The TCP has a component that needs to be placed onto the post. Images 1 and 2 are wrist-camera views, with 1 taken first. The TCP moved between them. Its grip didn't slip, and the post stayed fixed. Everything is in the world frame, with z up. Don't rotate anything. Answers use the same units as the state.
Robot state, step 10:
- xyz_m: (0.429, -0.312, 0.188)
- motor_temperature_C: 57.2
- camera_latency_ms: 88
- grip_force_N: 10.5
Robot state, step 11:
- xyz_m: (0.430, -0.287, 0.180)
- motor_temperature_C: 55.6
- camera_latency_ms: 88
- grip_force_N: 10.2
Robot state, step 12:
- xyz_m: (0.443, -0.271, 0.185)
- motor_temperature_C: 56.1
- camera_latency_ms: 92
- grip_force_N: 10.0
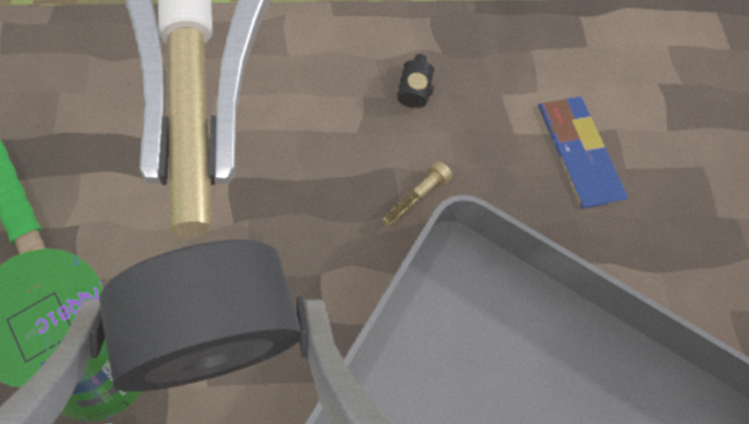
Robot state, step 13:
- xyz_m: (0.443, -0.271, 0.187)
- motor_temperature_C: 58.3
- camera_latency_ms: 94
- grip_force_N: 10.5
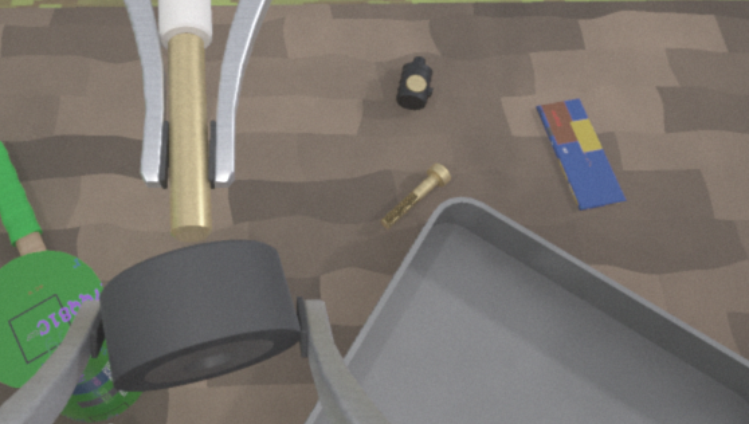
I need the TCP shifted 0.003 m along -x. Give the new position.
(0.440, -0.271, 0.187)
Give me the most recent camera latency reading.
94 ms
